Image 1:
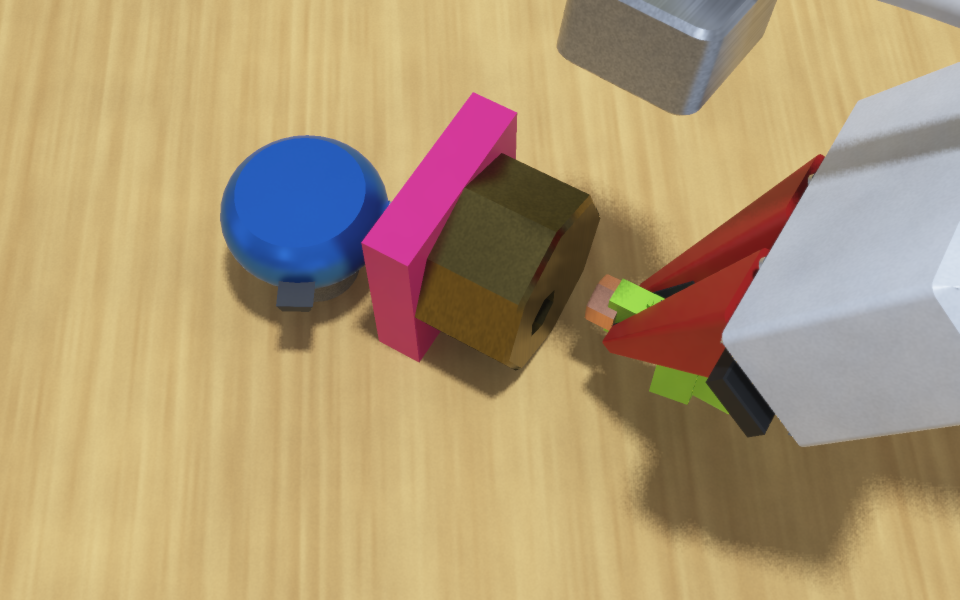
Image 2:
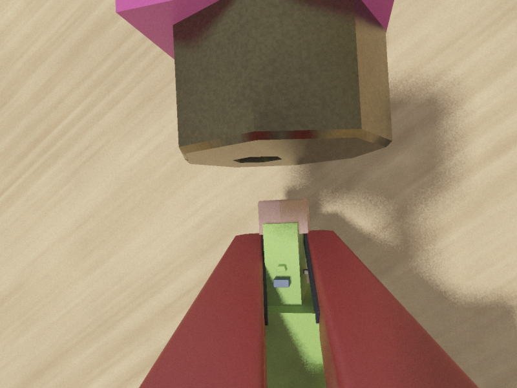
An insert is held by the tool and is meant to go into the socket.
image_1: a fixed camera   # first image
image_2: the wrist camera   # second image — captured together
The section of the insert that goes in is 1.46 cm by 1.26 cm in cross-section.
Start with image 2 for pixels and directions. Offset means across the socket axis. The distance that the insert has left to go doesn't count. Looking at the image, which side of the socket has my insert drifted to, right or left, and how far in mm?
Right, 6.7 mm

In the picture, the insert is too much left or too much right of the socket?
Too much right

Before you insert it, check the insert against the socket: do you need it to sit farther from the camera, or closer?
Farther

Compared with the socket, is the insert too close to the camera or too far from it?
Too close
